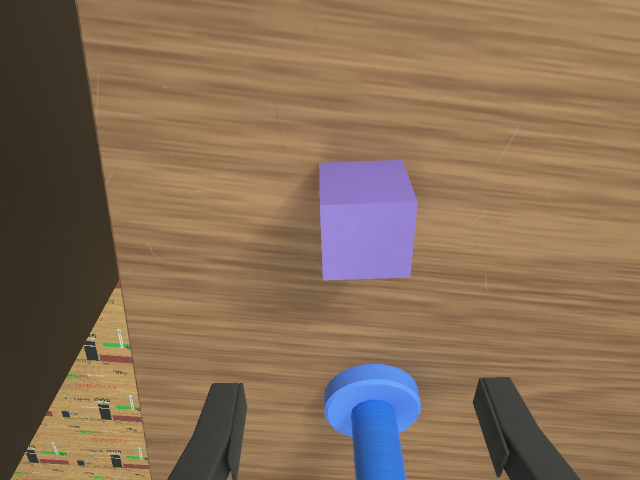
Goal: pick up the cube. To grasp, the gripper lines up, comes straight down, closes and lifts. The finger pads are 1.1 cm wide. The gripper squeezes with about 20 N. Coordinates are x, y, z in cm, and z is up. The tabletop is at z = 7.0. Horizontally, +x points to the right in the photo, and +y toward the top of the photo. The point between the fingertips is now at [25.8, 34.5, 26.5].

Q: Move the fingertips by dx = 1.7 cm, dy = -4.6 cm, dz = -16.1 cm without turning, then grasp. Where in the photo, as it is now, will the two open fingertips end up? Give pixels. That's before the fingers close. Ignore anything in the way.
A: [310, 226] and [416, 223]

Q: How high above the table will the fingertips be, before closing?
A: 3.4 cm

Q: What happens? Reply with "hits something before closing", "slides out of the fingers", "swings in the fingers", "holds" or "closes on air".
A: holds

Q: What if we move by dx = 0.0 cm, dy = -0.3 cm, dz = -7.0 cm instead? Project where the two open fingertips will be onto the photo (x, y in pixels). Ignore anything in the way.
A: [266, 257] and [426, 254]

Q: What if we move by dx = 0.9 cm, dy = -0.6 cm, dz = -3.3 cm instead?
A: [282, 327] and [470, 323]
